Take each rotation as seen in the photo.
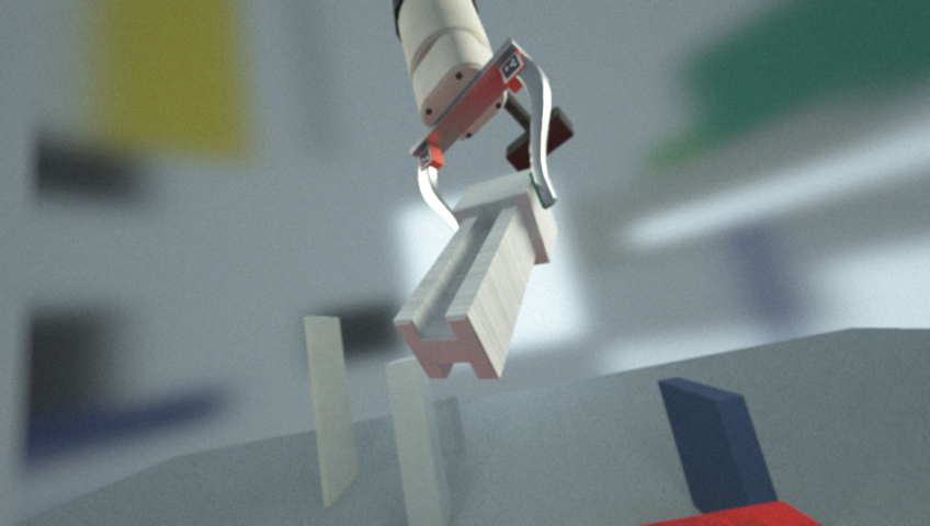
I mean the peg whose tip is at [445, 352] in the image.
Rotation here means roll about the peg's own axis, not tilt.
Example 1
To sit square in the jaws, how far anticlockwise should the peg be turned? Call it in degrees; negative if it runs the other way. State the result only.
22
